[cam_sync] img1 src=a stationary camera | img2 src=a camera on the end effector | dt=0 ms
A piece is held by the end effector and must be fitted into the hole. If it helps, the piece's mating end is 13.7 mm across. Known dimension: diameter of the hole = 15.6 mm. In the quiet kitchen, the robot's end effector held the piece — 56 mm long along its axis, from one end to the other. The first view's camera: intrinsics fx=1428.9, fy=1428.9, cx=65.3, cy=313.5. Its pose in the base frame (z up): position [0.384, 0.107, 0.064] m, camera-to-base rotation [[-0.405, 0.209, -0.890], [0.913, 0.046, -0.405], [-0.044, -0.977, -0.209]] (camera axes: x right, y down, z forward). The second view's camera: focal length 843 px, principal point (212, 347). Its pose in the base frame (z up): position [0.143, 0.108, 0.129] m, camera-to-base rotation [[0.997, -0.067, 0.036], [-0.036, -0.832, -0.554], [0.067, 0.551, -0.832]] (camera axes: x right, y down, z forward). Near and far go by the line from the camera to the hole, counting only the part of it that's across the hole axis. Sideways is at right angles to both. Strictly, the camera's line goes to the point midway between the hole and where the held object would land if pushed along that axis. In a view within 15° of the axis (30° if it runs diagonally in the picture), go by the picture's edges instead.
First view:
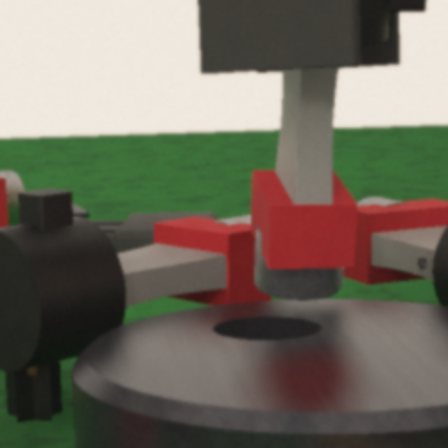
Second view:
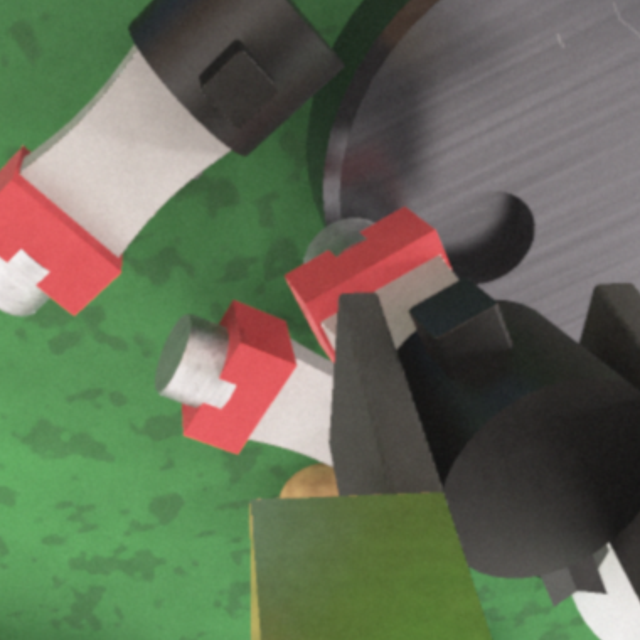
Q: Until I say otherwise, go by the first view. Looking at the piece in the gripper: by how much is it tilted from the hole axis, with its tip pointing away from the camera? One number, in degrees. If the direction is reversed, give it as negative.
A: 9
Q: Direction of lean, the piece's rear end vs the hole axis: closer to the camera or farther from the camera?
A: Closer
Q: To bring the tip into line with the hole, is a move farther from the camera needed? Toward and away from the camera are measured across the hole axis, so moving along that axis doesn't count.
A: No
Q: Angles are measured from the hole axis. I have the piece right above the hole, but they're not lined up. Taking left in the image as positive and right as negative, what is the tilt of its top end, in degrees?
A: -3°
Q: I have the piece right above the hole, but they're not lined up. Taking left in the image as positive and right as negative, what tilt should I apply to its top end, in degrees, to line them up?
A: 3°
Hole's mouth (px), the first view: (266, 328)
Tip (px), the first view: (298, 285)
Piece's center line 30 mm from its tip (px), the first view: (307, 97)
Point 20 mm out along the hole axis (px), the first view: (264, 189)
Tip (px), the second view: (345, 260)
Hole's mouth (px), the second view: (483, 239)
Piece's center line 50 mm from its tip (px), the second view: (521, 448)
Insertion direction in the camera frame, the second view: [-0.07, -0.55, 0.83]
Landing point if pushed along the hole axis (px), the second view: (343, 254)
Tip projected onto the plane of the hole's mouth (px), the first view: (298, 298)
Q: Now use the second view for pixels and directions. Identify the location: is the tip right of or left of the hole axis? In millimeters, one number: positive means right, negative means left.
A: -18.7
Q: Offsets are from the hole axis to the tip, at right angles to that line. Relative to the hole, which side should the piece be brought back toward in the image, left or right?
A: Right
